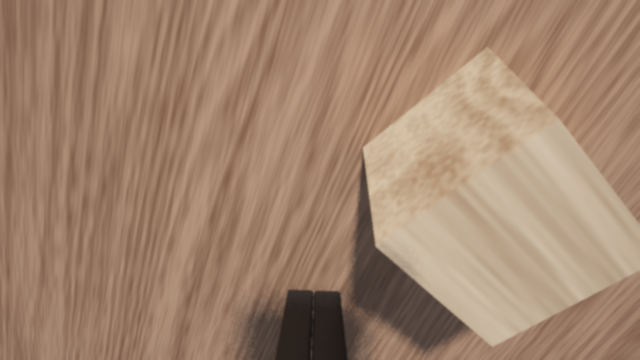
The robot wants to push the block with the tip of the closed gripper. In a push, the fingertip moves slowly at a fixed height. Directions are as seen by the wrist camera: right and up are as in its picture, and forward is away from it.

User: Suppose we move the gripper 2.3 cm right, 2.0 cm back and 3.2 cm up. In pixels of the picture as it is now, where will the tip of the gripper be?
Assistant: (422, 187)

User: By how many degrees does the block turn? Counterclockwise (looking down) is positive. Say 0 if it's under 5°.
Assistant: -9
